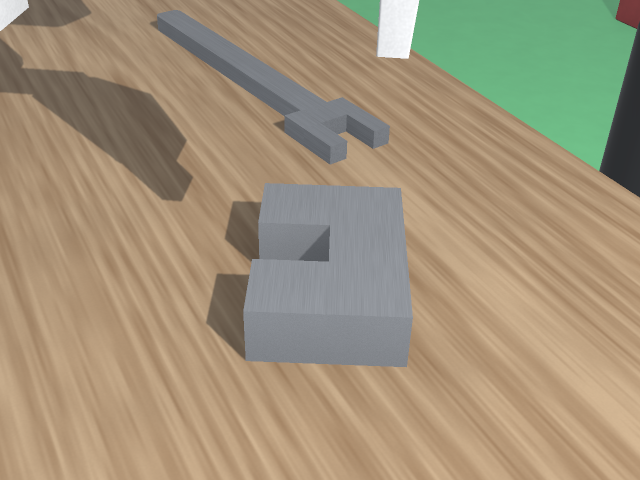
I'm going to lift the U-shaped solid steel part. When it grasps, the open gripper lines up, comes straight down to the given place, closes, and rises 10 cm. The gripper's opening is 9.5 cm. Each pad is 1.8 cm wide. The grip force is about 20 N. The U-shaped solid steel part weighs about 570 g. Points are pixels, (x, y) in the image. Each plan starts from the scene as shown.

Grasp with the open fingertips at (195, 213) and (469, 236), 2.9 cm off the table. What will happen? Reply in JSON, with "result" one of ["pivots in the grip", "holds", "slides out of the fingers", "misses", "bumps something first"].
{"result": "misses"}

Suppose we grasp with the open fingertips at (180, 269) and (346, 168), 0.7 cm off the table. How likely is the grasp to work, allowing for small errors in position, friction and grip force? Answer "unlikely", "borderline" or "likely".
unlikely

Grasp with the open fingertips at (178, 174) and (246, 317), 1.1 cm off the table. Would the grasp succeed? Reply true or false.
false
